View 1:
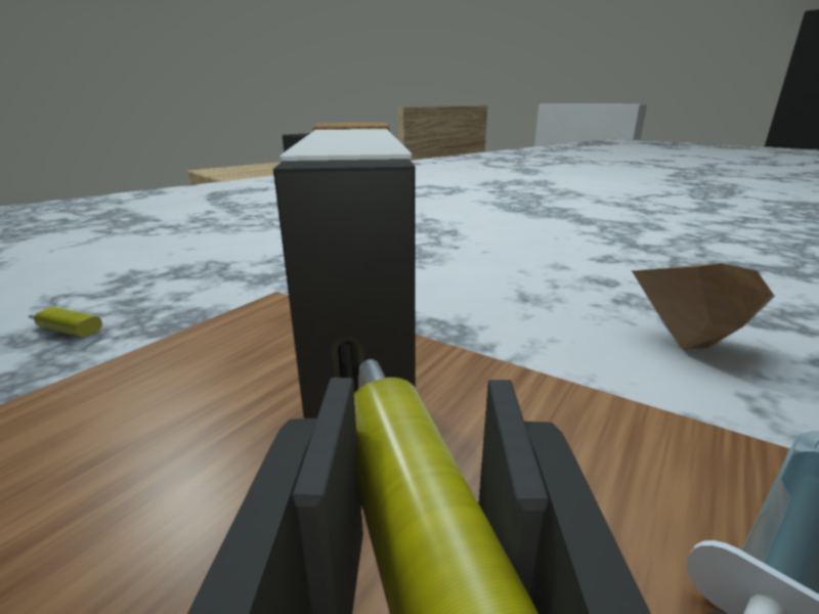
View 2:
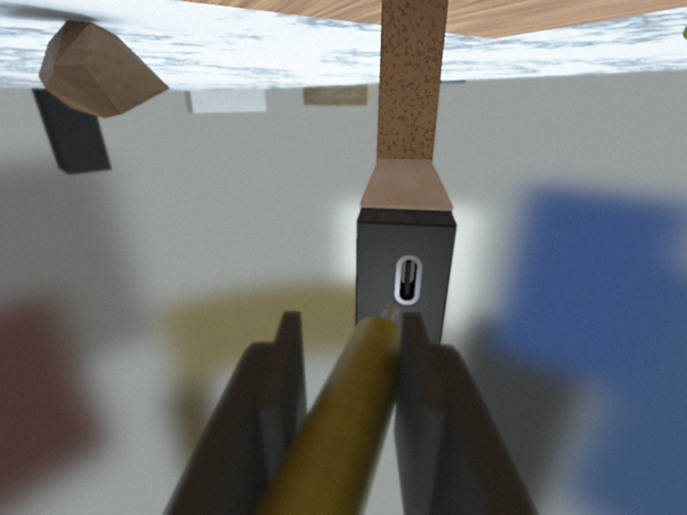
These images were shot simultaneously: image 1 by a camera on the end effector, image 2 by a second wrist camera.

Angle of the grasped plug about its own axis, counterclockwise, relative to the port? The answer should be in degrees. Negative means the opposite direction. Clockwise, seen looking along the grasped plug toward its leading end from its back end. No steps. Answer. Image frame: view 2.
-3
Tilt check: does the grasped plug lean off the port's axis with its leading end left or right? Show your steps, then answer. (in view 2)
Leading end at [390, 323]
20 mm back along its center line: [351, 420]
If it were straight, that would be at [385, 428]
The difference has a component of 33.8 px left
At about 8.91 px/mm, that's 33.8 / 8.91 = 3.8 mm
Its back end leans asin(3.8 / 20) = 11° that way, so its leading end points right
Answer: right
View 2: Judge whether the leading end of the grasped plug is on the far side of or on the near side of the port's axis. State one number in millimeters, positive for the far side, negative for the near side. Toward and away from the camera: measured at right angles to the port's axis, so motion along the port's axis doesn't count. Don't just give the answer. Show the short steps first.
View 2: leading end at [390, 323], port at [408, 280]
View 1: leading end at [368, 388], port at [349, 366]
Let g be the gap along the axis, d the offset away from view 2's camera, and s the offset to the right in view 2
s ≈ -2.9 mm
In view 2 it looks 7.0 mm out along the axis: 0.47 g + 0.88 d + 0.04 s = 7.0
In view 1 it looks 2.5 mm out along the axis: 0.52 g - 0.84 d + 0.11 s = 2.5
Solving: g = 9.9 mm, d = 2.8 mm
Answer: 2.8
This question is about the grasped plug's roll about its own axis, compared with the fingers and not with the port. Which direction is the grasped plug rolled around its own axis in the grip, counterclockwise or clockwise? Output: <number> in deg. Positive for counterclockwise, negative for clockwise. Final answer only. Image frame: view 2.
-3
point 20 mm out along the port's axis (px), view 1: [346, 467]
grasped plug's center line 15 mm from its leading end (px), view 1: [402, 474]
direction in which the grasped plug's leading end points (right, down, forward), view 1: [-0.29, -0.39, 0.87]
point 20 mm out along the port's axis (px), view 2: [410, 351]
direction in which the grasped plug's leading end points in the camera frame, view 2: [0.34, -0.39, 0.86]
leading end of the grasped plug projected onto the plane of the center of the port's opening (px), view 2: [392, 293]
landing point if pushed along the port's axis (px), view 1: [366, 348]
